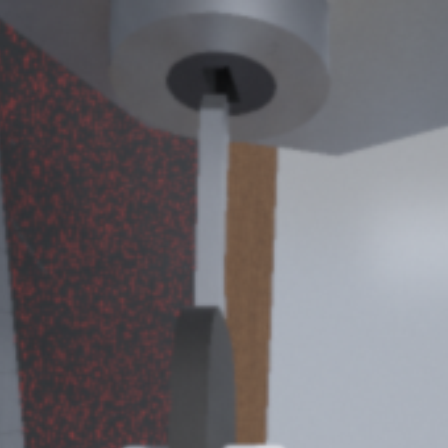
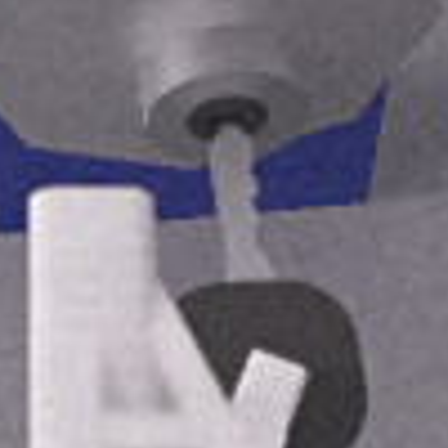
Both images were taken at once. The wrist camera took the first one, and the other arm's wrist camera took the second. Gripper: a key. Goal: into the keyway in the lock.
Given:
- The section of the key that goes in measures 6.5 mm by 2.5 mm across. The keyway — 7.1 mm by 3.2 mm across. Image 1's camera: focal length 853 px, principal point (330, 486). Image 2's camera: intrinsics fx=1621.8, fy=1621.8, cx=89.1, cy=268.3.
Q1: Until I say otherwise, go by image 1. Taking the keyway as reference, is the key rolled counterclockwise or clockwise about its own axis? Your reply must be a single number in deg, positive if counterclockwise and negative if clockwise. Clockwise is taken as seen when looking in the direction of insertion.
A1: -5

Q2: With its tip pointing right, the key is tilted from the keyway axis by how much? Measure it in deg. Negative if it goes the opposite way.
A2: 1

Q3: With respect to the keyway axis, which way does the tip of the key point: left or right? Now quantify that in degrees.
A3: right, 1 degree

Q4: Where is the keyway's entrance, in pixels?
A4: (221, 85)

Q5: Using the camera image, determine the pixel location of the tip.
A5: (215, 100)

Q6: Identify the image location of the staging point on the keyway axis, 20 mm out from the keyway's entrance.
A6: (221, 253)

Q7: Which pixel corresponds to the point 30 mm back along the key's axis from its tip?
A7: (209, 356)

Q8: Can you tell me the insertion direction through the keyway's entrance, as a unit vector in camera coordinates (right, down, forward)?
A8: [-0.02, -0.99, 0.12]

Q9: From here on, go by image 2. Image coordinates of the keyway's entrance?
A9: (227, 119)

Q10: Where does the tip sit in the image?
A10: (229, 130)

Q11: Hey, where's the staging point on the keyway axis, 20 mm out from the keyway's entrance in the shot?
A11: (242, 234)

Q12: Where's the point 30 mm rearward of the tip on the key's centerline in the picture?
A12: (253, 309)

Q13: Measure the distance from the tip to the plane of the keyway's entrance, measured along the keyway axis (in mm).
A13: 1.6 mm

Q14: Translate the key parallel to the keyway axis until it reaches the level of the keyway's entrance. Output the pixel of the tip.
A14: (228, 122)

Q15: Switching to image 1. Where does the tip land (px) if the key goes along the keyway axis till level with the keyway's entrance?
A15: (215, 87)

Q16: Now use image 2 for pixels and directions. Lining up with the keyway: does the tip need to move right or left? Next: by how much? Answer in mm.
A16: left, 0.2 mm
